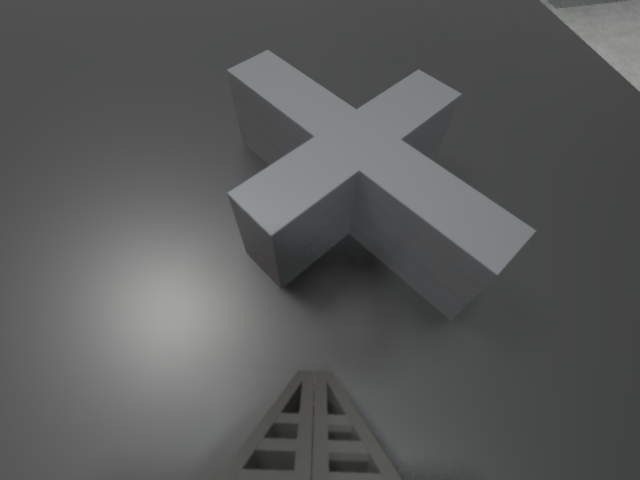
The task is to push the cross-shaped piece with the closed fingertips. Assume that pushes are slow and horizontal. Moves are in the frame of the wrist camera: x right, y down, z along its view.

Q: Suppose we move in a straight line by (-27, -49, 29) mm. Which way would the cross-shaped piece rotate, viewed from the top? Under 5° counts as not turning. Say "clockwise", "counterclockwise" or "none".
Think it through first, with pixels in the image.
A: The push goes from (314, 382) to (240, 212).
In the image, it goes mostly up.
The center of mass is at (352, 175). Projected to the push's height, it's at (350, 189).
The push's line passes left of the center of mass.
Pushing up, left of the center of mass, turns it clockwise.
Answer: clockwise

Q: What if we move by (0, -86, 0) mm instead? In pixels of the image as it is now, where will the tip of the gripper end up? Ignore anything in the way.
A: (314, 69)

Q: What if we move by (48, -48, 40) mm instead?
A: (439, 217)

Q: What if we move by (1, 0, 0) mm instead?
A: (317, 382)

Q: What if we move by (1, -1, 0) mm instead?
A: (319, 378)

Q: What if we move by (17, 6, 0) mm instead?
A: (377, 403)
